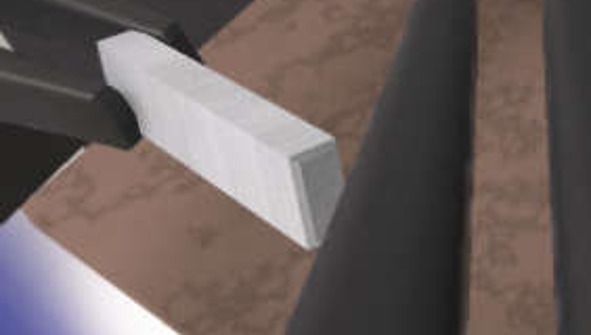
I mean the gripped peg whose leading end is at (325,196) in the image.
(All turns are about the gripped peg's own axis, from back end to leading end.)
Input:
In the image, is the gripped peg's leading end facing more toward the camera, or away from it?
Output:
toward
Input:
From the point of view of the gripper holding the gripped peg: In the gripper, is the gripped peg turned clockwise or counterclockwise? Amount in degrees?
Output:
counterclockwise, 20°
